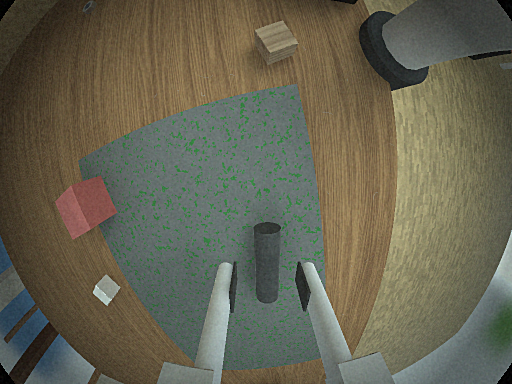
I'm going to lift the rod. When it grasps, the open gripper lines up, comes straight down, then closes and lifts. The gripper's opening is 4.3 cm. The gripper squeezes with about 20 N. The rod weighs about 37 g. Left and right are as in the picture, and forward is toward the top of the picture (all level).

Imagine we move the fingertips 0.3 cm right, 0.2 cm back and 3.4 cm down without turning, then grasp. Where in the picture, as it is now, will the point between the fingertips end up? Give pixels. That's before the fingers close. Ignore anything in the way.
(267, 249)

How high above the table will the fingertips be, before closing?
2.4 cm

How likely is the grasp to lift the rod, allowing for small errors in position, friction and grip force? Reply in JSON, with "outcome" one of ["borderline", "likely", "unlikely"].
{"outcome": "unlikely"}
